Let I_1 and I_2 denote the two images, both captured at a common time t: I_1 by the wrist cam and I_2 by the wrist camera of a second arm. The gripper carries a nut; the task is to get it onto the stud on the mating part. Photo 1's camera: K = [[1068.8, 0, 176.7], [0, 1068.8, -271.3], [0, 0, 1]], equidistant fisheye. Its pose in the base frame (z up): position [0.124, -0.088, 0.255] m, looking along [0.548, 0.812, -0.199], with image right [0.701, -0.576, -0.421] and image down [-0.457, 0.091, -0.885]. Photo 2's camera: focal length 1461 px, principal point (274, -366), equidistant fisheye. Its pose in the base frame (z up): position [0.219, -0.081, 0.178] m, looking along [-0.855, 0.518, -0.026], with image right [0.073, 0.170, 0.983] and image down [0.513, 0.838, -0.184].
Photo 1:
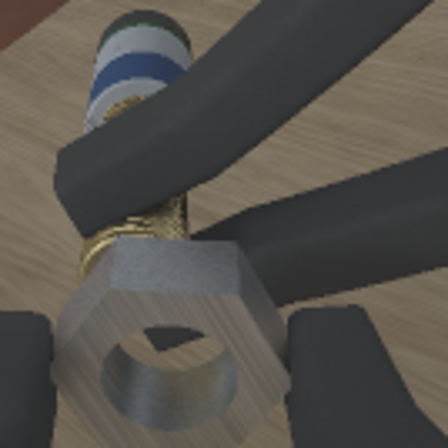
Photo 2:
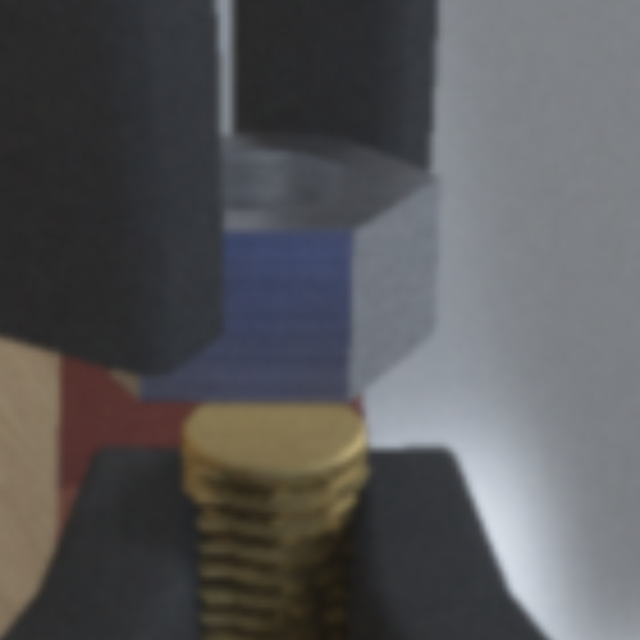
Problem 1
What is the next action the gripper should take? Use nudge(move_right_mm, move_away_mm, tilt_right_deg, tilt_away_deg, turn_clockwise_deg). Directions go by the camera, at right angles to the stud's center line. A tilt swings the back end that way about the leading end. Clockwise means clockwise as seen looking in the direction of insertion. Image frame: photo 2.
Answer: nudge(2.2, 4.7, -1, -2, 0)
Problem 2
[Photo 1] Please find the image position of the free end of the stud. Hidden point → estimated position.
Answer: (134, 281)
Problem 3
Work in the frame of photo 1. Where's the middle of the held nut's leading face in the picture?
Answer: (173, 321)
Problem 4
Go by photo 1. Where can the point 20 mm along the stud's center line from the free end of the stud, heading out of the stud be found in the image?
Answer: (131, 360)
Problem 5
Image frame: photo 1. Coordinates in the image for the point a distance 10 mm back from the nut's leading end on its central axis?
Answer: (170, 363)
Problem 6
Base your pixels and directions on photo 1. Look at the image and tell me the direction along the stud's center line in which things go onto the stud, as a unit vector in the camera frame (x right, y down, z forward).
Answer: [-0.02, -0.01, 1.00]
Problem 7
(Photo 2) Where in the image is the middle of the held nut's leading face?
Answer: (247, 337)
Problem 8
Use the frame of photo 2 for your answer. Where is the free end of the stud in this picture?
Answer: (274, 426)
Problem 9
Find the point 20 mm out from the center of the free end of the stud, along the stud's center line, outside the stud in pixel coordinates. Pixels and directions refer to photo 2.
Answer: (274, 213)
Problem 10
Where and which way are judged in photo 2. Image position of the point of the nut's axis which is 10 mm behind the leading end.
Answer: (247, 221)
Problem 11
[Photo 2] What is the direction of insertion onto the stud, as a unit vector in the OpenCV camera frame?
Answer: [0.00, 1.00, -0.03]
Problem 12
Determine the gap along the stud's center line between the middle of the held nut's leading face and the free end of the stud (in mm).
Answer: 11.0 mm
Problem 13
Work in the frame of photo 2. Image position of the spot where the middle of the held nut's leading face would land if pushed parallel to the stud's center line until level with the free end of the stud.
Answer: (247, 453)
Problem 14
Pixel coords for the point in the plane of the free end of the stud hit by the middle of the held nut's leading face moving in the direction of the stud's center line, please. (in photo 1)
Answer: (172, 280)
